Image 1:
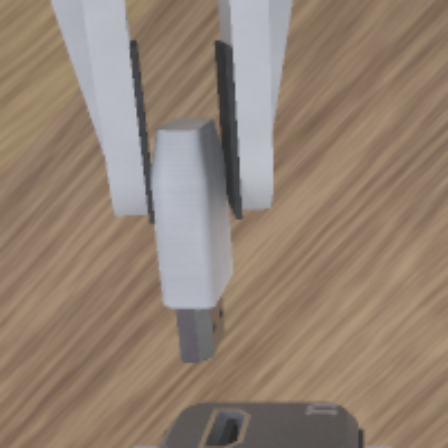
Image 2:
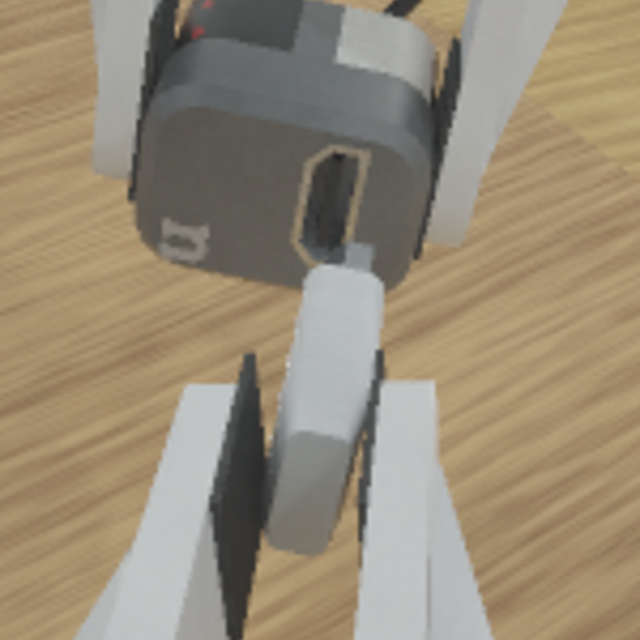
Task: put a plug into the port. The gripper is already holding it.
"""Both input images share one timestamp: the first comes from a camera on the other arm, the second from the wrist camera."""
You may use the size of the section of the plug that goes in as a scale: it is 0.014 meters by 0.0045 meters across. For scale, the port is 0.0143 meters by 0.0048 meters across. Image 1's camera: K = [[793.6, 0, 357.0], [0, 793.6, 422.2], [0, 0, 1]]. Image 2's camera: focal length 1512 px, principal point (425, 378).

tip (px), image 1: (205, 345)
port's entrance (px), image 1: (226, 428)
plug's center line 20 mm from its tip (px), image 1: (194, 216)
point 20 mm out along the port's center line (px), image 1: (217, 307)
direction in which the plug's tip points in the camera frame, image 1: [-0.01, 0.88, 0.47]
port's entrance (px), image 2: (327, 208)
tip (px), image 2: (338, 297)
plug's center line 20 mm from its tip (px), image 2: (320, 409)
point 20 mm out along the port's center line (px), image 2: (309, 315)
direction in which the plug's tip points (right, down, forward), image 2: [0.03, -0.56, 0.83]
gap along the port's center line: 13 mm
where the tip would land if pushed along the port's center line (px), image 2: (348, 228)
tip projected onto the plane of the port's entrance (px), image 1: (211, 423)

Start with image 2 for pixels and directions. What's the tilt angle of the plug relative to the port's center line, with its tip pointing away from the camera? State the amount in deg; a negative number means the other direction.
4

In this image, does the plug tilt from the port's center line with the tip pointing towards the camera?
no

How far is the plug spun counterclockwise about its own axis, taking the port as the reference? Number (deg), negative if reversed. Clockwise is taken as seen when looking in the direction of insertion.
-1

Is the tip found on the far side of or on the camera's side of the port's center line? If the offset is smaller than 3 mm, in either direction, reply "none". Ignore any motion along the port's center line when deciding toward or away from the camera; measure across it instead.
none

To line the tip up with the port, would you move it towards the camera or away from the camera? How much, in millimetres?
2 mm towards
